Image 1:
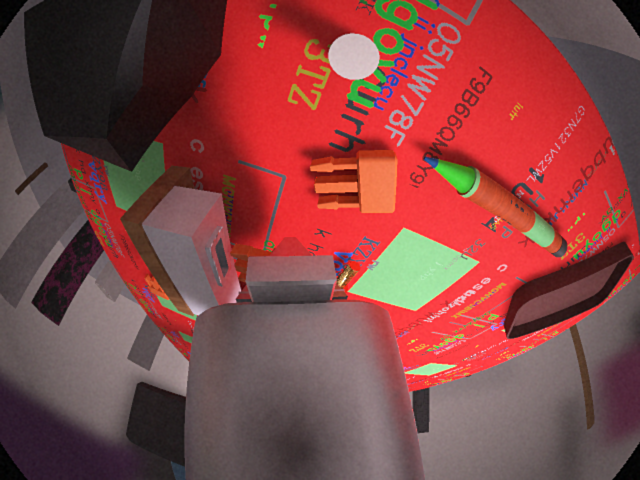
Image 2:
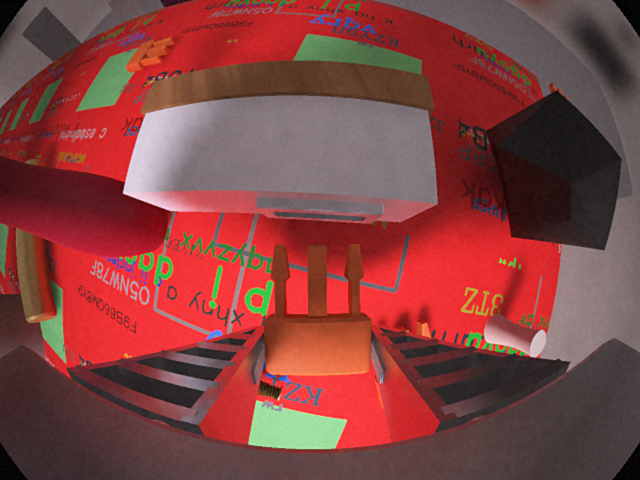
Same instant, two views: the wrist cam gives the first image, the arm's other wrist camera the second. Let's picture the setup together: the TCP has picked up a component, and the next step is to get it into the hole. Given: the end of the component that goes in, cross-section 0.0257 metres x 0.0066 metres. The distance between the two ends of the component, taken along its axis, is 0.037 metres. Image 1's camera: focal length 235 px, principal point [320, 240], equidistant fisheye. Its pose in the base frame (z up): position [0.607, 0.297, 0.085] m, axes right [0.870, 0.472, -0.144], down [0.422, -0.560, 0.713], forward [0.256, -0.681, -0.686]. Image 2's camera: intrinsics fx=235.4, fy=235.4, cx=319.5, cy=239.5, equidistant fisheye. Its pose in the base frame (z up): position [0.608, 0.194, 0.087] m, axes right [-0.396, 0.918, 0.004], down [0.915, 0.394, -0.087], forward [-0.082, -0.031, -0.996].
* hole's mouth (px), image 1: [222, 259]
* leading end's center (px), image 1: [237, 263]
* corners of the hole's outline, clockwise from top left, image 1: [221, 236], [228, 268], [224, 278], [214, 247]
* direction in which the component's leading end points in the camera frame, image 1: [-0.98, -0.20, 0.08]
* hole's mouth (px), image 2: [319, 216]
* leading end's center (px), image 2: [316, 245]
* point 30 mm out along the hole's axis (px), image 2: [313, 320]
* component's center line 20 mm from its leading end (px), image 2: [317, 316]
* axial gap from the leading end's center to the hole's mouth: 0.009 m
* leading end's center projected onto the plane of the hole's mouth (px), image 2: [318, 216]
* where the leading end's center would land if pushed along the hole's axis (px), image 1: [222, 259]
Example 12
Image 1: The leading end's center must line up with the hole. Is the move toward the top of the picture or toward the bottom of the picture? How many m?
0.000 m
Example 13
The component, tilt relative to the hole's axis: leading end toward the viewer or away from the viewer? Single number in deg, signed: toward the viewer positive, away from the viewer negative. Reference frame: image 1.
-5
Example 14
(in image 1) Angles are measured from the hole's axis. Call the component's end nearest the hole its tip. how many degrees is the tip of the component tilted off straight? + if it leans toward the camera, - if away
-5°
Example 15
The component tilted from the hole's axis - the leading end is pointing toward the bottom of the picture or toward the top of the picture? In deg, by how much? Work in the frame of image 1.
1° up
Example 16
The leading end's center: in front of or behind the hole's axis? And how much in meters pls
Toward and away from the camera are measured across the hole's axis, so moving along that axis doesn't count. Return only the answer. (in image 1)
0.000 m
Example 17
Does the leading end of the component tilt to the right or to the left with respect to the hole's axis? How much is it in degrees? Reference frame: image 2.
4° left
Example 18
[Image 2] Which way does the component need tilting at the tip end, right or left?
Right
